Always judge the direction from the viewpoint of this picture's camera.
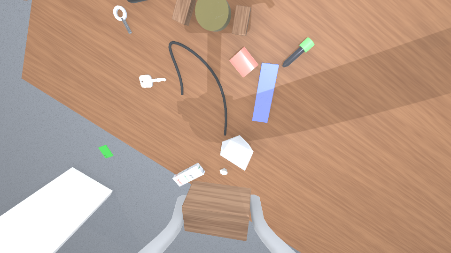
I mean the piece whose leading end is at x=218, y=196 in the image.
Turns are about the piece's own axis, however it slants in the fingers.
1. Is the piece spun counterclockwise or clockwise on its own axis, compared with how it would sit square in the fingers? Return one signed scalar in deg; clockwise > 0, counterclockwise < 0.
9

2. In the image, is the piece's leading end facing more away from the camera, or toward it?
toward
